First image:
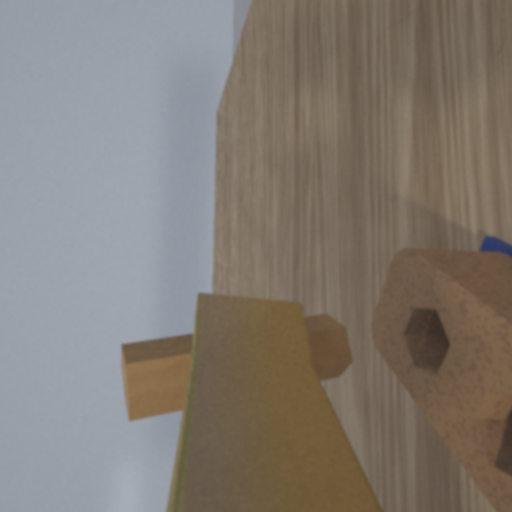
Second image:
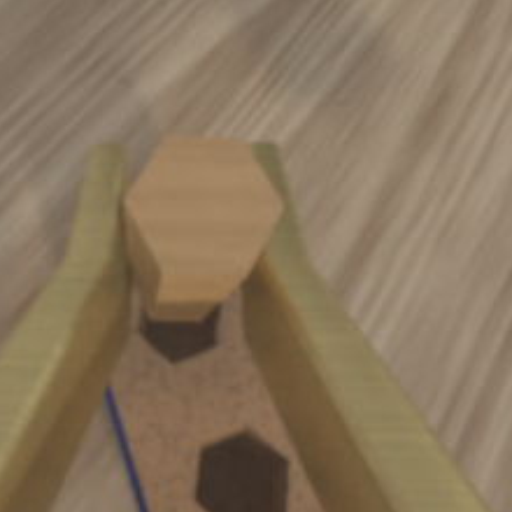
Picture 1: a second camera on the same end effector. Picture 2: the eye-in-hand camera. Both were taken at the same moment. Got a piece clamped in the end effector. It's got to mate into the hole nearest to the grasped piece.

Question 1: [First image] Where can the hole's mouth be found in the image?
(422,339)
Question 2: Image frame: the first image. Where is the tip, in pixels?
(333,344)
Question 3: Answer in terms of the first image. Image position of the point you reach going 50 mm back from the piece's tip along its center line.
(124,382)
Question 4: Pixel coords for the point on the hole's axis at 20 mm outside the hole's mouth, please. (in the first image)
(348,338)
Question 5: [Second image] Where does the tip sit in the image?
(175,277)
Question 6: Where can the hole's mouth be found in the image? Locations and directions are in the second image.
(179,315)
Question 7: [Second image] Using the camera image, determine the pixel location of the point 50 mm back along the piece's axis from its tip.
(204,203)
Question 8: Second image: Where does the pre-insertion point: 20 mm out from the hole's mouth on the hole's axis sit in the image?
(181,278)
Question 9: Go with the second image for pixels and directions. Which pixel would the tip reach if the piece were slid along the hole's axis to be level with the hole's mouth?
(174,322)
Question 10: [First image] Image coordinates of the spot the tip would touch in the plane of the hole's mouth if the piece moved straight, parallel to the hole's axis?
(422,345)
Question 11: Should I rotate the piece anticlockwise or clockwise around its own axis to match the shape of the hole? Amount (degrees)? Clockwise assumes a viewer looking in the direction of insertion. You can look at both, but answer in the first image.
Anticlockwise, 21 degrees
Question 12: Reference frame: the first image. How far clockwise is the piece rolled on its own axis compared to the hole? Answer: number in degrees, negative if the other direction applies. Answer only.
+21
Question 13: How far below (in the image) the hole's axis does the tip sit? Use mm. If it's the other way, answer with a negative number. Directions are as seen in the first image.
+1.6
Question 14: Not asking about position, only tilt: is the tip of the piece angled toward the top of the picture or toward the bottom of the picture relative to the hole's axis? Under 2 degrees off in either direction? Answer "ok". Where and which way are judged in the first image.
Up
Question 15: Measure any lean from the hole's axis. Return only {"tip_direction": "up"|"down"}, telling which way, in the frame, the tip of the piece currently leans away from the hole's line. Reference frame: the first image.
{"tip_direction": "up"}
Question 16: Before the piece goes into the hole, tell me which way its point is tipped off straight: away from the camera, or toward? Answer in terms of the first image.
Away
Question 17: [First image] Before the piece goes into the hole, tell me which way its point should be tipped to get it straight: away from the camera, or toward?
Toward
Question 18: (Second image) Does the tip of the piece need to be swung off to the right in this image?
Yes.
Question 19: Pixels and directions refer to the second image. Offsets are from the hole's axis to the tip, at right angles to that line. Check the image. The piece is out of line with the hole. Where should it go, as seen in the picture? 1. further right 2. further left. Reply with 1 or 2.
1
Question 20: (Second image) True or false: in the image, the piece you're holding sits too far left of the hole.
True
